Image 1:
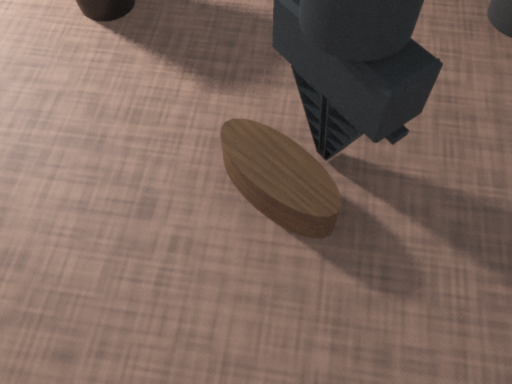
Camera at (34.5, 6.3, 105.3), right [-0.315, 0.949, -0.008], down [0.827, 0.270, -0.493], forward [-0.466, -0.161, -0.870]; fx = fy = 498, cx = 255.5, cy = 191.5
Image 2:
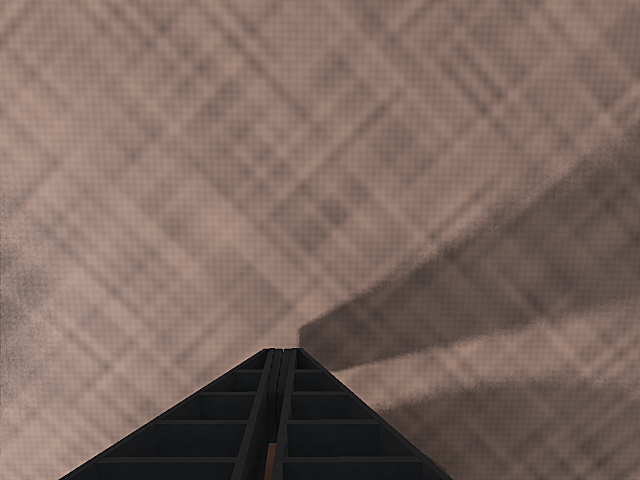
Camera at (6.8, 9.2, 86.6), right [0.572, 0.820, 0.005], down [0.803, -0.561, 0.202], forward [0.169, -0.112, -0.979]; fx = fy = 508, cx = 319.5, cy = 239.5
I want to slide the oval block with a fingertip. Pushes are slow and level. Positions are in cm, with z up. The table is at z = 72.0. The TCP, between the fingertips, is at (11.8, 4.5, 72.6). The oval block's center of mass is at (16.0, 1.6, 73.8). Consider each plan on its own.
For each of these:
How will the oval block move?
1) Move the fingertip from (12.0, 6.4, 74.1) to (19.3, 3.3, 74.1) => It slides, and turns clockwise by about 45° (seen from above).
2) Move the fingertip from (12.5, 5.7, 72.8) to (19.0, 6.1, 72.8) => It slides, and turns clockwise by about 30° (seen from above).
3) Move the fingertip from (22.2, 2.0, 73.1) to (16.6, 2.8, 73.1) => It slides, and turns counterclockwise by about 15° (seen from above).
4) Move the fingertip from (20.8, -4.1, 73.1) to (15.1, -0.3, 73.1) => It slides, and turns clockwise by about 20° (seen from above).
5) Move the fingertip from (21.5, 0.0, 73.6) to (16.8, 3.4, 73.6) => It slides, and turns counterclockwise by about 30° (seen from above).
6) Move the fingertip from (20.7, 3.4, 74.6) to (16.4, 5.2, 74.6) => It slides, and turns counterclockwise by about 35° (seen from above).
